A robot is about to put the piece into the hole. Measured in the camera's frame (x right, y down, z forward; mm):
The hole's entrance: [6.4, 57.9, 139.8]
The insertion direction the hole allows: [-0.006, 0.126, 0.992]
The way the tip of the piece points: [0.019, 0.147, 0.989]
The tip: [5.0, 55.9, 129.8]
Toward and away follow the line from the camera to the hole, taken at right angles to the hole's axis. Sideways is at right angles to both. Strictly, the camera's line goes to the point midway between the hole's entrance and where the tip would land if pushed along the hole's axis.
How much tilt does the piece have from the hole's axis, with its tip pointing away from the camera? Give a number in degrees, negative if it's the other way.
1
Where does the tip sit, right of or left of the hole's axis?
left
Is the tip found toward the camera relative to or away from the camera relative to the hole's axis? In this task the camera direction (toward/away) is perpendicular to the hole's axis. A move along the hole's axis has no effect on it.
toward
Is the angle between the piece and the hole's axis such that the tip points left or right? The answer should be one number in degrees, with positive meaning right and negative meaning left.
1
